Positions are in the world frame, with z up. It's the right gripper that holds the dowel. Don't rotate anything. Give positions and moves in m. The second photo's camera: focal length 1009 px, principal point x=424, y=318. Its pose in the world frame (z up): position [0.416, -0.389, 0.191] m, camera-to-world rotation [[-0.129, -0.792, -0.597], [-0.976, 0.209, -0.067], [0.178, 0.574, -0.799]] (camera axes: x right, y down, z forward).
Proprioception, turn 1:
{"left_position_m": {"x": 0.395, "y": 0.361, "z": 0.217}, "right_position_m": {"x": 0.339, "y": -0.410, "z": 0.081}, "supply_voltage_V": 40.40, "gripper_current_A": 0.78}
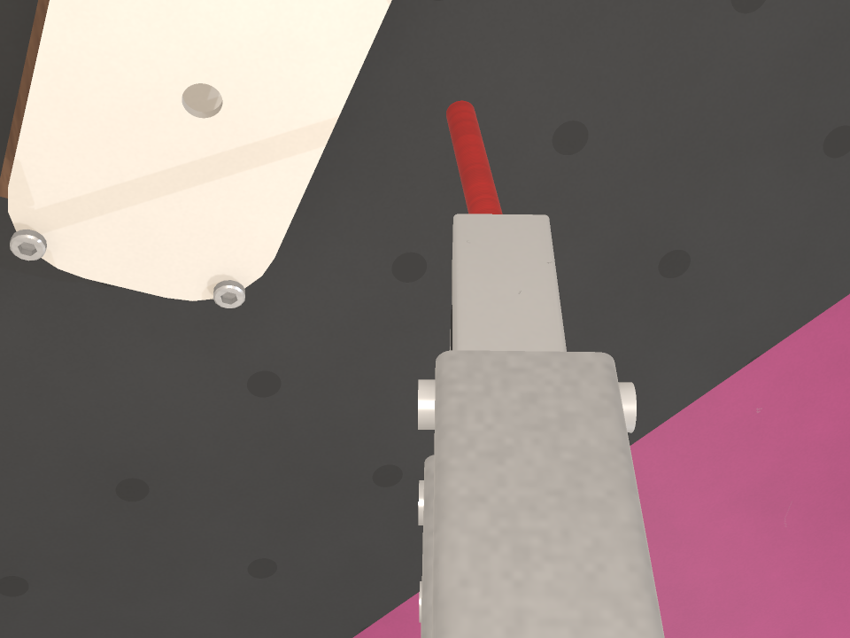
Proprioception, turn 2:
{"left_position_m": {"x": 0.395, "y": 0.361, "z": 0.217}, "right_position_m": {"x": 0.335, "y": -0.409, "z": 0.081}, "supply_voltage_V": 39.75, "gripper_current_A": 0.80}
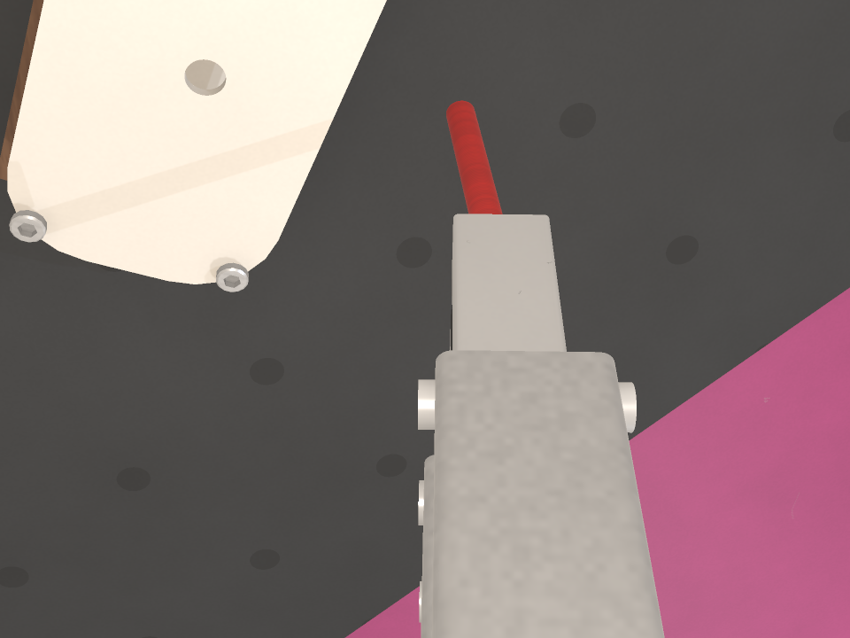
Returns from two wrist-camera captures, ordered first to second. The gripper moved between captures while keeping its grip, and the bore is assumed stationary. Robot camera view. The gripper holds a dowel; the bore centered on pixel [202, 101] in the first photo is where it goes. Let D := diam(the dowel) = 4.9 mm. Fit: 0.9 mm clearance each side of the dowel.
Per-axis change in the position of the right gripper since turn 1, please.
{"x": -0.004, "y": 0.001, "z": 0.000}
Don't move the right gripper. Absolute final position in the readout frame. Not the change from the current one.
{"x": 0.335, "y": -0.409, "z": 0.081}
